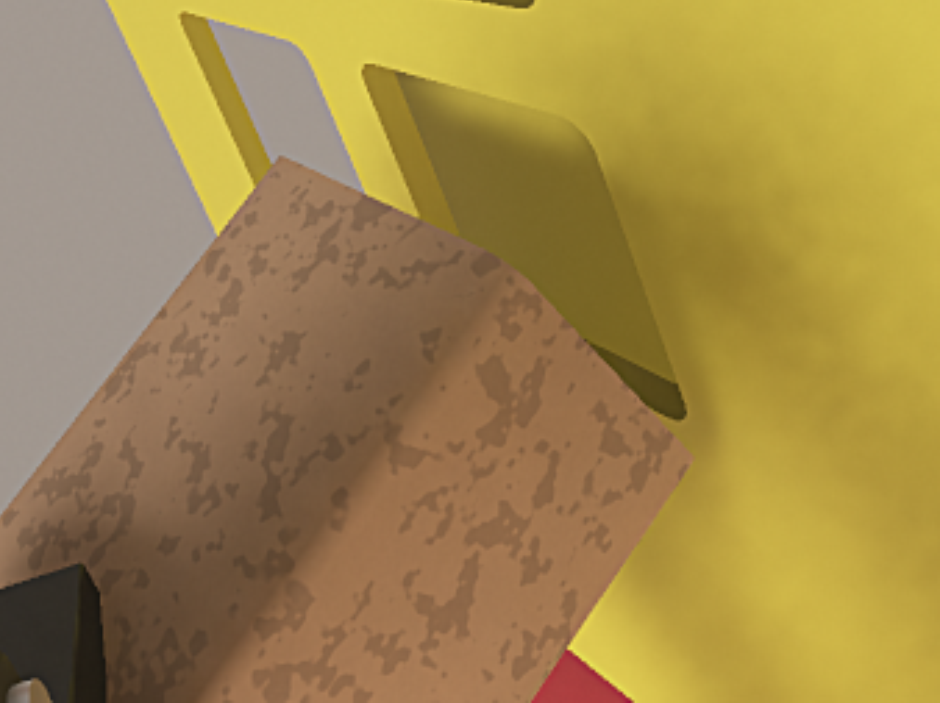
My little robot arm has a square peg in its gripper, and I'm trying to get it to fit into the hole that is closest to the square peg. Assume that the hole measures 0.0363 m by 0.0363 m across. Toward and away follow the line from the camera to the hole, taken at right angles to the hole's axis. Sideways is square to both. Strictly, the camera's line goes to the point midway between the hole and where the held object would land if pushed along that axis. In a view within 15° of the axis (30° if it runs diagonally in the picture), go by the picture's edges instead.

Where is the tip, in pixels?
(473,299)
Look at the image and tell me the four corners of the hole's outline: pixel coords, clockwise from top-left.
(354,58), (584,122), (694,431), (456,306)
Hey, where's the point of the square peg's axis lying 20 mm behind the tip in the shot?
(355,460)
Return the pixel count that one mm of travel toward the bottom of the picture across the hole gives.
9.8
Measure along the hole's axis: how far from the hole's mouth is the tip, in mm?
10.3 mm
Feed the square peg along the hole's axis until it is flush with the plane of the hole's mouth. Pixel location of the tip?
(547,244)
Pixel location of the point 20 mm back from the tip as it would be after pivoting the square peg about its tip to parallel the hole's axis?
(318,412)
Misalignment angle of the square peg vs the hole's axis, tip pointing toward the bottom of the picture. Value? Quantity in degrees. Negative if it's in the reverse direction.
-16
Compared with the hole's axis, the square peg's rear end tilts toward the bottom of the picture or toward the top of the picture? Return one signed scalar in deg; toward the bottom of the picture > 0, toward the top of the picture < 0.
16
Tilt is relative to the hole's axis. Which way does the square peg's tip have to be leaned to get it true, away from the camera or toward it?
Away
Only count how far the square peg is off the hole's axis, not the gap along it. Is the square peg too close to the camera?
Yes.
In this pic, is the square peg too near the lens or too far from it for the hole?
Too near
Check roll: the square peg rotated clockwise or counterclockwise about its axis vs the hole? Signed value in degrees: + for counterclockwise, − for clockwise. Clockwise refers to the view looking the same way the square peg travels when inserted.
-3
